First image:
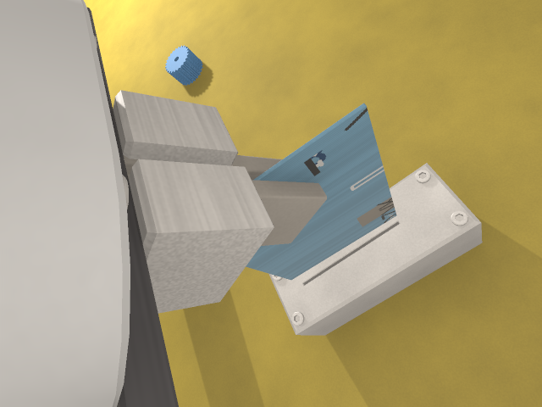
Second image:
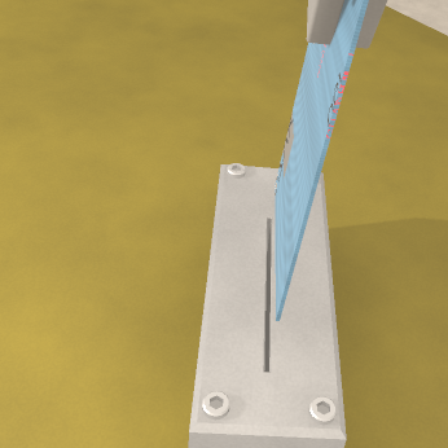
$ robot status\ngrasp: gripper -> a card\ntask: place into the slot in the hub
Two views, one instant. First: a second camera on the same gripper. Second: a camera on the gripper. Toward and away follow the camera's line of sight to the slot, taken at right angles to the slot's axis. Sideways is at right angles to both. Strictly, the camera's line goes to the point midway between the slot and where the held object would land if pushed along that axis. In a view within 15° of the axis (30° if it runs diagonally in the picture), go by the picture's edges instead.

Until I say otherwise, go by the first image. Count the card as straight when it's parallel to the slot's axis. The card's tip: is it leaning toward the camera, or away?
away
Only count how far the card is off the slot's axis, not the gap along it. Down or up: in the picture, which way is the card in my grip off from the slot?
up
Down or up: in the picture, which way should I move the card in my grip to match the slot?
down
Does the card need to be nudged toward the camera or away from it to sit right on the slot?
Away from it
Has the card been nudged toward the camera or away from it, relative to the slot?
Toward it
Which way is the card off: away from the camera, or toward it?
toward
